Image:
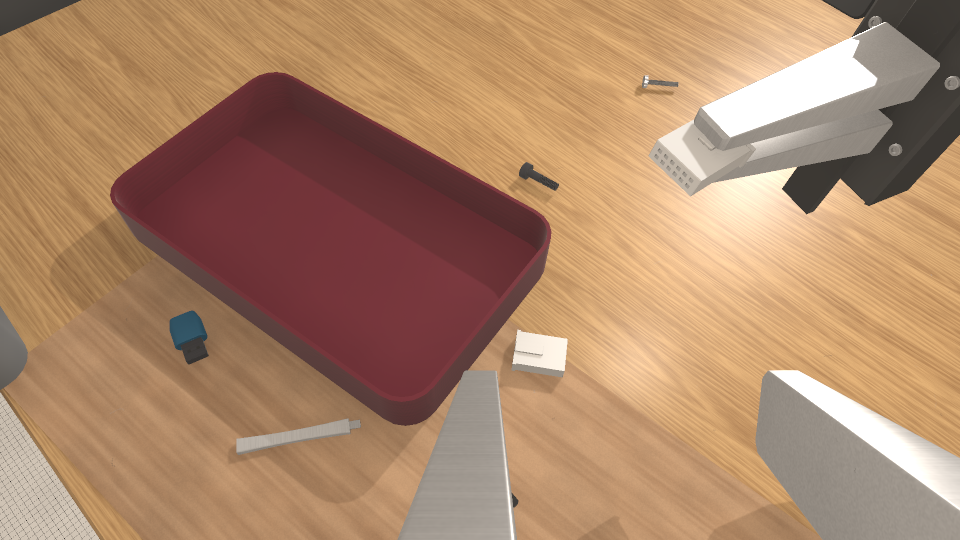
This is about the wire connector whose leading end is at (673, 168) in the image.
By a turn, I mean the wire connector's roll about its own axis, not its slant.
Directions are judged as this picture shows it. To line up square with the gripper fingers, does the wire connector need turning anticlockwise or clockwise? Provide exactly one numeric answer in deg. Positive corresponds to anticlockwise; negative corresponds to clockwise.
5

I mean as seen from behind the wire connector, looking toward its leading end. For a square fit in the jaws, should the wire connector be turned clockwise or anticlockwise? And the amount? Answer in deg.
clockwise, 5°

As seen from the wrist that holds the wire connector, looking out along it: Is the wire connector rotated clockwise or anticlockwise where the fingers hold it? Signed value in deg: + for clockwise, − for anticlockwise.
-5

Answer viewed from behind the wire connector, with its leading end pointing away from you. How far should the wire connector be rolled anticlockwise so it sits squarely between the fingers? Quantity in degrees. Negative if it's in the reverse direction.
-5
